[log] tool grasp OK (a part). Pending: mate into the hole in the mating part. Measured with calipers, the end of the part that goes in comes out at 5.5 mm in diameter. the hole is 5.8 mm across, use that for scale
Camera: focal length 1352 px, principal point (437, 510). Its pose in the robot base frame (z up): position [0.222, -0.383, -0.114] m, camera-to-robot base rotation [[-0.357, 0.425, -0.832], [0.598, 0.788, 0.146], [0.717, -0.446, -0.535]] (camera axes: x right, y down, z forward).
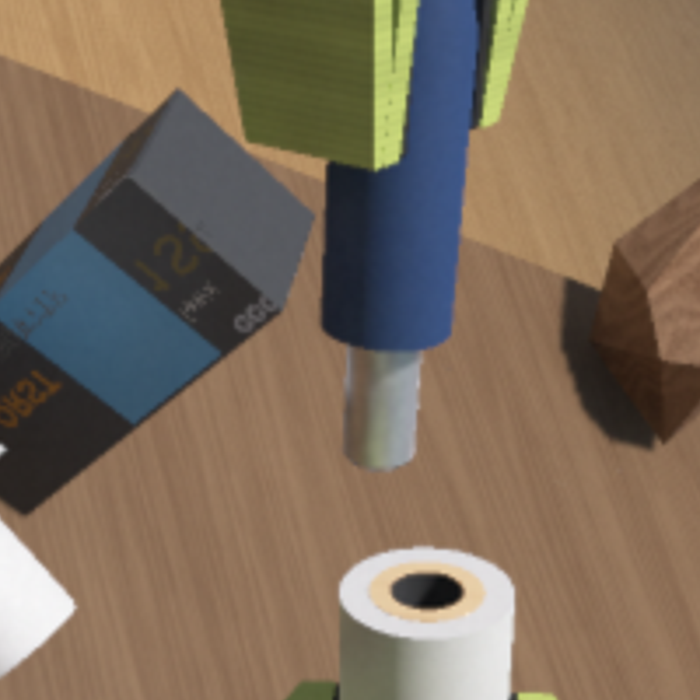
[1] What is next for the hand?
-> Swing the part's rear end 3 deg left, pivoting on its tip. Move the part 4.0 mm right and 4.7 mm toward the camera. Then push it straight in.

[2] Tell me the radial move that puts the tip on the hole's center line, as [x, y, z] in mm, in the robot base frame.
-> [2.9, 3.6, 4.1]

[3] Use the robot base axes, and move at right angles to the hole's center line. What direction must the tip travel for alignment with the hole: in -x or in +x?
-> +x

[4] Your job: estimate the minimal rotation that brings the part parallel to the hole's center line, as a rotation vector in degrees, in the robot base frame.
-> [3, 0, 0]
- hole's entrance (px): (427, 591)
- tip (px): (377, 460)
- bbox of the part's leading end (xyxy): [352, 449, 402, 472]
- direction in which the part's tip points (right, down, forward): [-0.08, 0.87, 0.48]
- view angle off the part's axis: 63 deg
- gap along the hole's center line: 8.7 mm
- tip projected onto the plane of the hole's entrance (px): (376, 560)
